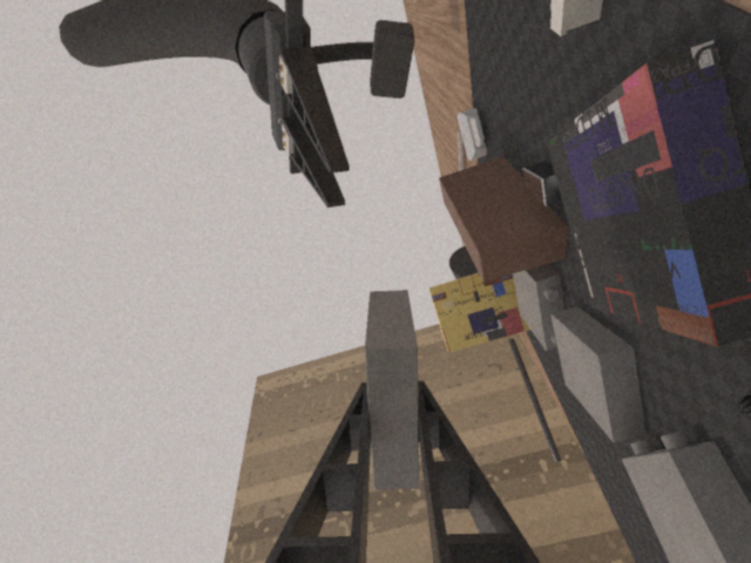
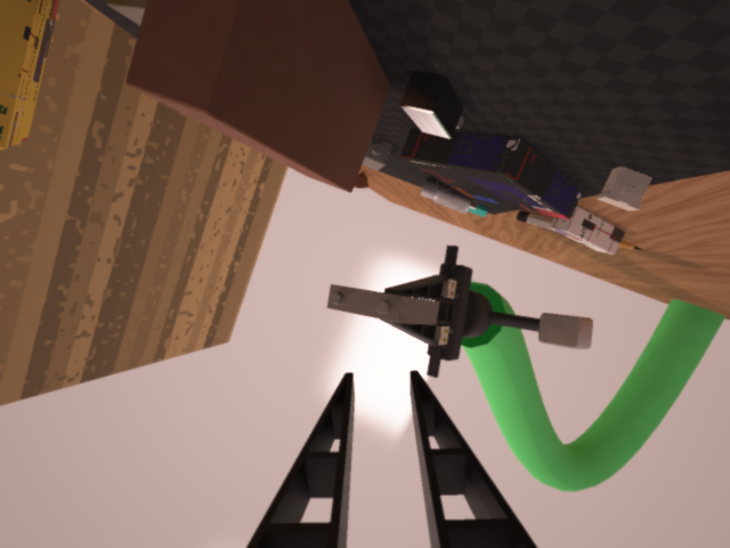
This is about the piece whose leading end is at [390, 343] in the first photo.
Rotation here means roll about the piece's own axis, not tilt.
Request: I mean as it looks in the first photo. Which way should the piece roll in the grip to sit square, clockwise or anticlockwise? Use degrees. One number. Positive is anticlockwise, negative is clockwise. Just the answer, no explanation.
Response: 0
